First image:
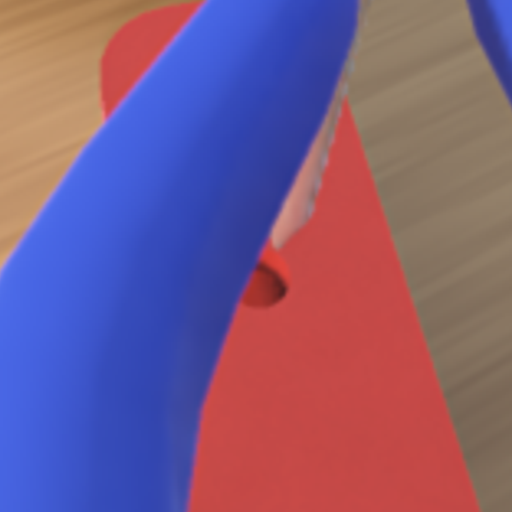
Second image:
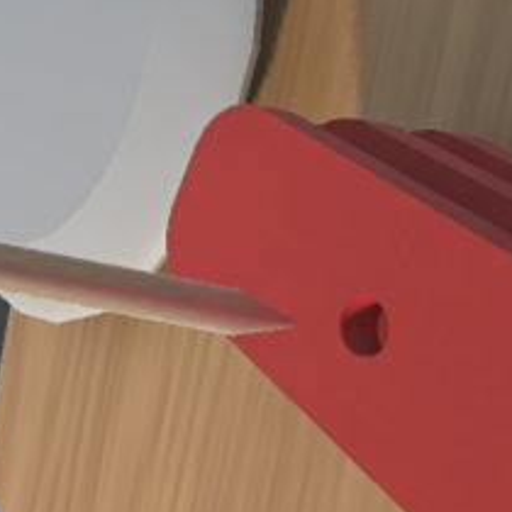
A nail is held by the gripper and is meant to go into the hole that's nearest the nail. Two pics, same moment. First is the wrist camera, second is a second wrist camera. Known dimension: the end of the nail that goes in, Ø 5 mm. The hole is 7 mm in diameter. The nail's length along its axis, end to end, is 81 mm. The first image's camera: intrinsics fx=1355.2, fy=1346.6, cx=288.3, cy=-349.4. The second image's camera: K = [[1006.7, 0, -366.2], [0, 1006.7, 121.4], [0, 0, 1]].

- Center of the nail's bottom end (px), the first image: [277, 245]
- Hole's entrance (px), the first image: [259, 277]
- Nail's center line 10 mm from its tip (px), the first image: [291, 191]
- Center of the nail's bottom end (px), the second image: [293, 323]
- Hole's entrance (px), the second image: [363, 326]
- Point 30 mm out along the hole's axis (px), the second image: [114, 296]
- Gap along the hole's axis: 11 mm
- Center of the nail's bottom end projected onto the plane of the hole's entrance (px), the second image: [384, 334]
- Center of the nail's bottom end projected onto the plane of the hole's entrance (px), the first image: [272, 300]

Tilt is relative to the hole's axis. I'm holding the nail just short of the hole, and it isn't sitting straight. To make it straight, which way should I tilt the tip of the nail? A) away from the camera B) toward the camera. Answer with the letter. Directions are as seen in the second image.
B

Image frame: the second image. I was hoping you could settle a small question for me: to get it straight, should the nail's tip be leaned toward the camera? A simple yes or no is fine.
Yes

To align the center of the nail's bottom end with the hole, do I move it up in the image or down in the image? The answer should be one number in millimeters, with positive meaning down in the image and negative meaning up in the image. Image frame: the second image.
-1

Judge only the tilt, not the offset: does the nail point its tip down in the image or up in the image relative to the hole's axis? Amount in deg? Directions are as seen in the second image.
4° down

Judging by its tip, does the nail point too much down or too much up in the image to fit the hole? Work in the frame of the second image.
down

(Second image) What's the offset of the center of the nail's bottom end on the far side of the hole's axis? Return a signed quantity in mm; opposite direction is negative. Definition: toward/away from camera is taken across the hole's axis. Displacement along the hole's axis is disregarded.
-3
